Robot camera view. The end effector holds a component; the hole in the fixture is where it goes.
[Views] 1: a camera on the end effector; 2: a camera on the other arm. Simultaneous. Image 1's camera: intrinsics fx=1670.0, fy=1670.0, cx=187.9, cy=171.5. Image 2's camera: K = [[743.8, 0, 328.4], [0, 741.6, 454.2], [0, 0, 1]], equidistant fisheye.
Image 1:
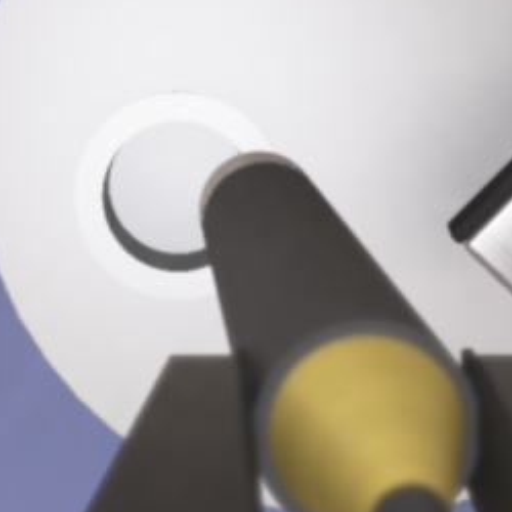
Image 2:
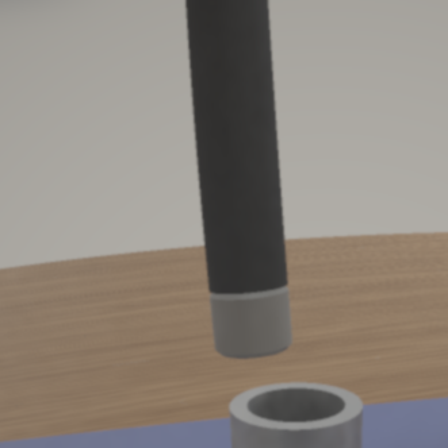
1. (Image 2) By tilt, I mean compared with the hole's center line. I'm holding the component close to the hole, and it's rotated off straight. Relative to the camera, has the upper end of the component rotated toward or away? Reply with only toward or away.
away
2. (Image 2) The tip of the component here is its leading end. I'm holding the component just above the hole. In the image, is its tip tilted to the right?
Yes
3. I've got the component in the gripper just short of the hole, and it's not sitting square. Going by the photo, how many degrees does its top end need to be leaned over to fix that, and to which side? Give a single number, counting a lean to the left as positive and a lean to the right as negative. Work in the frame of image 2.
-4°
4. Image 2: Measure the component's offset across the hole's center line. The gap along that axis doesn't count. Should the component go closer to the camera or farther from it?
Farther
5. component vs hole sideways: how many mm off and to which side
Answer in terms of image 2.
8.0 mm, left
